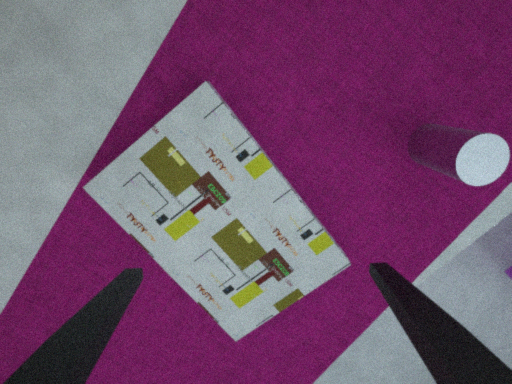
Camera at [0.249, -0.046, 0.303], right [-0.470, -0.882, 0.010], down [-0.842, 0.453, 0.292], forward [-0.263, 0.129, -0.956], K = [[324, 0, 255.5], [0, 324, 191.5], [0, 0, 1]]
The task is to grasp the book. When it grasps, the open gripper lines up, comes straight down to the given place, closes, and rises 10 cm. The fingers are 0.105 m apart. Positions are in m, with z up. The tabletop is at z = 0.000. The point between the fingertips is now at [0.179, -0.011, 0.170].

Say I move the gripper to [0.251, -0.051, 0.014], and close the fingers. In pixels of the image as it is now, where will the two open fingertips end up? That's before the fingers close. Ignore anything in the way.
[193, 89] and [317, 86]

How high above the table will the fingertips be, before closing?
0.014 m

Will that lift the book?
No.

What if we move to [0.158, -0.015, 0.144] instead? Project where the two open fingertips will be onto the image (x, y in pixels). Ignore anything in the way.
[185, 273] and [374, 269]

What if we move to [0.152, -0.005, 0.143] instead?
[175, 288] and [360, 284]
